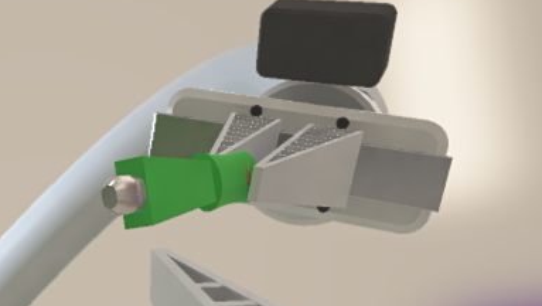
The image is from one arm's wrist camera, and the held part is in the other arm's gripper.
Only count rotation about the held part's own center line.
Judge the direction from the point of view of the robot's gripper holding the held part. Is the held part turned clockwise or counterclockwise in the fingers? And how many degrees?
clockwise, 20°
